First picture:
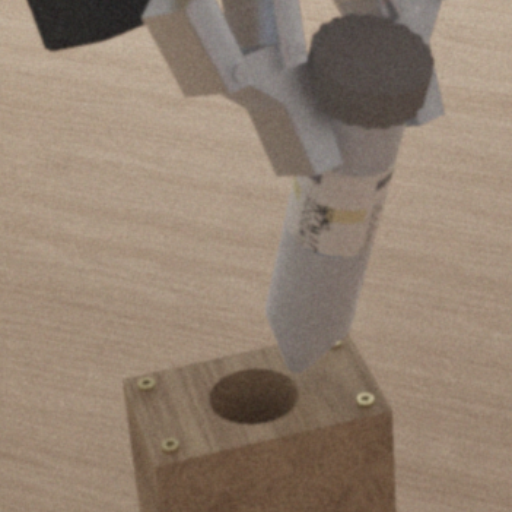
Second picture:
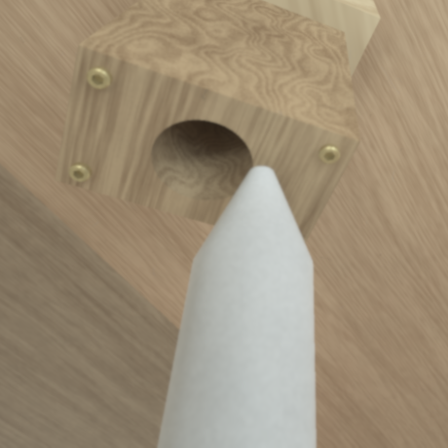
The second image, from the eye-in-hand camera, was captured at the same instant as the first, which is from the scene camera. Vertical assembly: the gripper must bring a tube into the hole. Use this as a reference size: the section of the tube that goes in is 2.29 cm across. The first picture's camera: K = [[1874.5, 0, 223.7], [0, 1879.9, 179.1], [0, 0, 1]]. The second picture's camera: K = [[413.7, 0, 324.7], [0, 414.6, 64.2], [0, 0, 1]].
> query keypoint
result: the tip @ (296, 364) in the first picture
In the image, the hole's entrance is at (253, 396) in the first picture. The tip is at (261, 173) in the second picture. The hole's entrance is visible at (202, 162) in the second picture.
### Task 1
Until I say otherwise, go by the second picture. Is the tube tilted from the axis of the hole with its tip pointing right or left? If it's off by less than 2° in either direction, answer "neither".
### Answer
Left
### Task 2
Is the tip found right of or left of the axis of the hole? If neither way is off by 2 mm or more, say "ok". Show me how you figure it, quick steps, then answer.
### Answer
Tip at (261, 173), hole at (202, 162)
Gap along the axis ≈ 3.2 mm
Pushed straight in, it lands at (263, 164)
Its miss has a component of 58.9 px right
Scale that way ≈ 4.28 px/mm
Offset = 58.9 / 4.28 = 13.8 mm
Answer: Right
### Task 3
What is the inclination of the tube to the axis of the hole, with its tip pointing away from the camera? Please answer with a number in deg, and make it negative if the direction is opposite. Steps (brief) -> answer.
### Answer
If it were straight, the tube would be seen about 41° from end-on
It's seen about 57° from end-on
Its back end leans 57 - 41 = 16° away from the camera, so its tip points toward the camera
Answer: -16
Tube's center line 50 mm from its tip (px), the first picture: (328, 234)
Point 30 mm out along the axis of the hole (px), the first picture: (245, 302)
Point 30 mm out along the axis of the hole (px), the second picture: (157, 275)
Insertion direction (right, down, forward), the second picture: [-0.01, -0.43, 0.90]
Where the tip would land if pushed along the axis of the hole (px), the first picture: (297, 374)
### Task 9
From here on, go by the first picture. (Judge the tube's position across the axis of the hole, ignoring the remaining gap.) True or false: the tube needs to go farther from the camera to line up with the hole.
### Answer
False
